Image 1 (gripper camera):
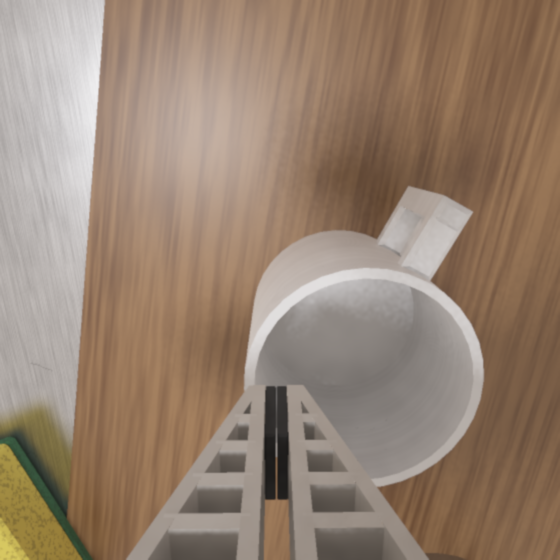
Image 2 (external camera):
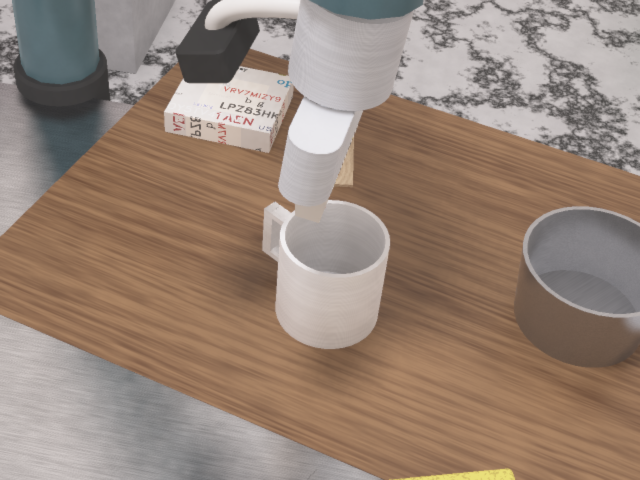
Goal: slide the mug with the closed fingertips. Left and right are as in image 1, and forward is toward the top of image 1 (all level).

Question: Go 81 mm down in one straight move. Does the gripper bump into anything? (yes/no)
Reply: yes
